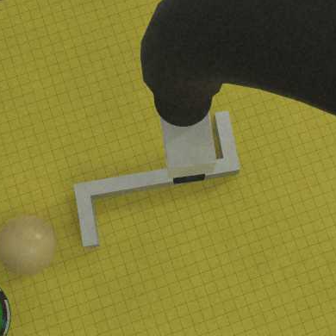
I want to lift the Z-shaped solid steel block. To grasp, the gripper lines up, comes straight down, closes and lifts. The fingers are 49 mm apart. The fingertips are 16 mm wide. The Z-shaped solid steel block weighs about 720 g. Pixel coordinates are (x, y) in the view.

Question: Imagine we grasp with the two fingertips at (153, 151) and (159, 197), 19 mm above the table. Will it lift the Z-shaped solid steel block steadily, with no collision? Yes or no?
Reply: Yes
